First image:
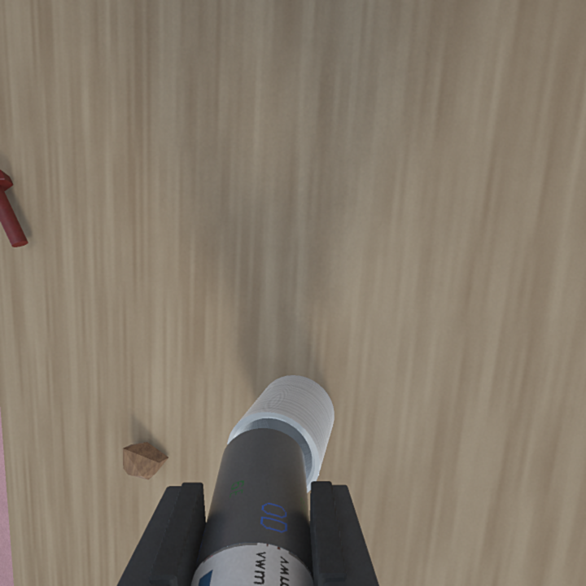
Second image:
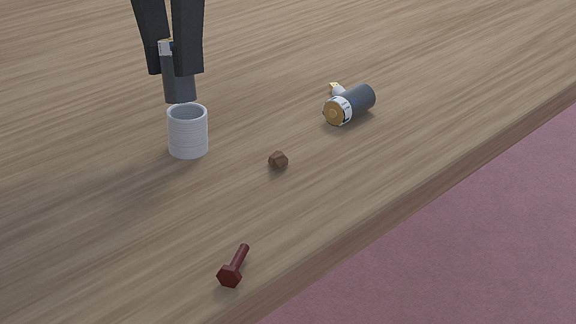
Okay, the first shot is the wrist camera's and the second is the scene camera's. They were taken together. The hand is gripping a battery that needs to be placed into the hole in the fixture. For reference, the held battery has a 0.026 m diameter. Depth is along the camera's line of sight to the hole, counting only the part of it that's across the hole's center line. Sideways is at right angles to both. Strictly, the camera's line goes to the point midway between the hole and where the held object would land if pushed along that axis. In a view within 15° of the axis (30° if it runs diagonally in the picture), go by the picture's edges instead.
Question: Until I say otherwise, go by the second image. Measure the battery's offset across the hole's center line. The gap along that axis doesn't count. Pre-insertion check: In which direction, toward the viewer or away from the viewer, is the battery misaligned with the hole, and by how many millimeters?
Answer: Toward the viewer, 2.8 mm
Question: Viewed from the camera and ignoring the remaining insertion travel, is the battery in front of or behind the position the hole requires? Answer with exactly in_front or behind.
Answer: in_front
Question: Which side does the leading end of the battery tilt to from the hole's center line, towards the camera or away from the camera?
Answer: Towards
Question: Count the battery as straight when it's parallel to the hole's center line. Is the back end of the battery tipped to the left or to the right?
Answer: left
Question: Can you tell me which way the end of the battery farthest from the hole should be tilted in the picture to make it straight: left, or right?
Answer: Right
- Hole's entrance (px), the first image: [271, 458]
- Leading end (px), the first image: [263, 463]
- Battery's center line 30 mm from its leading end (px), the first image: [256, 552]
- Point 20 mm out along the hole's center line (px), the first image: [251, 496]
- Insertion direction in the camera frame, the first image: [0.24, -0.15, 0.96]
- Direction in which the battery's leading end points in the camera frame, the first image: [-0.02, -0.28, 0.96]
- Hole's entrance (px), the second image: [186, 111]
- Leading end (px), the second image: [181, 100]
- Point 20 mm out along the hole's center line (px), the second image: [185, 89]
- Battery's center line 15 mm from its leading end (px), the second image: [179, 82]
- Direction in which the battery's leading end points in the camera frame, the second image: [0.08, 0.96, 0.27]
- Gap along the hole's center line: 11.1 mm
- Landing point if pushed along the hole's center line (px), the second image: [181, 113]
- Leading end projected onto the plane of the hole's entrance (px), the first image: [273, 444]
